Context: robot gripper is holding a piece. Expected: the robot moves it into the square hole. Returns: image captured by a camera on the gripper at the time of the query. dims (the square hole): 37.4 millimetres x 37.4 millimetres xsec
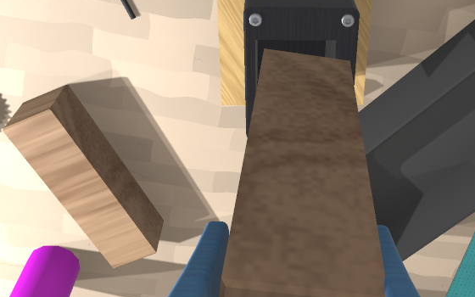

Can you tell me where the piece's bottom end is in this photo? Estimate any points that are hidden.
(300, 92)
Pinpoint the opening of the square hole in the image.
(295, 76)
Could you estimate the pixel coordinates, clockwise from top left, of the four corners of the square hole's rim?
(255, 39), (336, 40), (332, 110), (256, 110)
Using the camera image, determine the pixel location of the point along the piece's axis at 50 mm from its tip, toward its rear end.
(299, 152)
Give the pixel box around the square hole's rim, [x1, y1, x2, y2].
[255, 39, 336, 110]
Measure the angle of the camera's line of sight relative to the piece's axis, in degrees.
26°
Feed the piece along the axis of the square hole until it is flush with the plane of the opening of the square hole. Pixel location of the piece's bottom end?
(298, 66)
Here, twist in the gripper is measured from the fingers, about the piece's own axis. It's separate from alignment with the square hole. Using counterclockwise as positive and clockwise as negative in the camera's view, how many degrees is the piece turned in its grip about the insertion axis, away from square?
-7°
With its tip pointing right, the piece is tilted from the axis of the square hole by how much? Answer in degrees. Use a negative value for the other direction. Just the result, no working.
3
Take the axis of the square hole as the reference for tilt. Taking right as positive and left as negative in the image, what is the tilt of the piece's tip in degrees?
3°
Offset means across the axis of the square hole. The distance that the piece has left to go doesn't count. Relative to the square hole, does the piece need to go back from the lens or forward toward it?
Back from the lens, 4.9 mm.
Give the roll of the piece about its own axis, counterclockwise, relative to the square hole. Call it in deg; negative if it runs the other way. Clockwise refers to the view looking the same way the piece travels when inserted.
-7
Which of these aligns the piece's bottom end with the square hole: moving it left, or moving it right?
Left
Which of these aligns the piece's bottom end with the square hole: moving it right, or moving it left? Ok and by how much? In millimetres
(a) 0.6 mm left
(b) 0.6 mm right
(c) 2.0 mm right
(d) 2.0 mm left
d
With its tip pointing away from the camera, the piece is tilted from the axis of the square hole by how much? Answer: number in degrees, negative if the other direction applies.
3
